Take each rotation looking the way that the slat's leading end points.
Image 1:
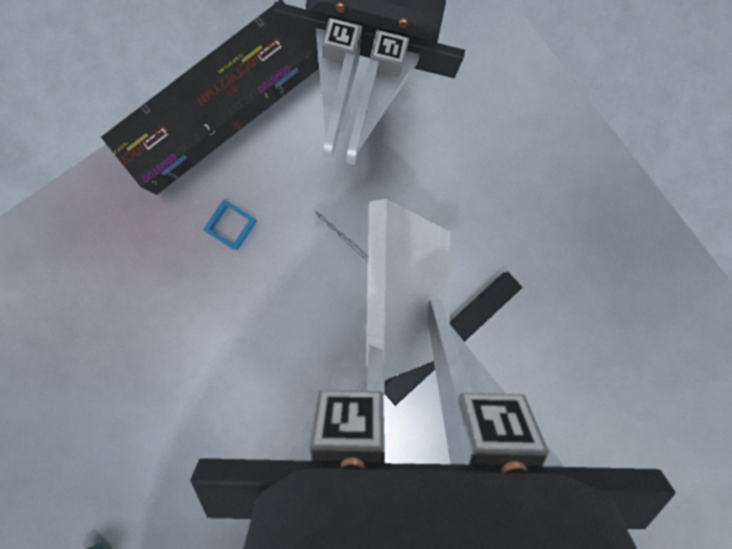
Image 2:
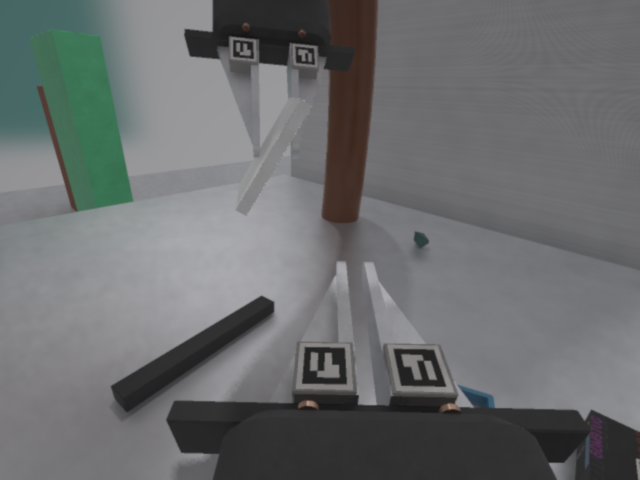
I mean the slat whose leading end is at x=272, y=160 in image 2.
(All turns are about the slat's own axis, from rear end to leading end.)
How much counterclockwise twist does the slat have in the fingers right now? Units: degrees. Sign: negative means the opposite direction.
30
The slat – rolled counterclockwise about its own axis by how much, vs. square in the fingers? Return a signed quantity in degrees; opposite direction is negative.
30
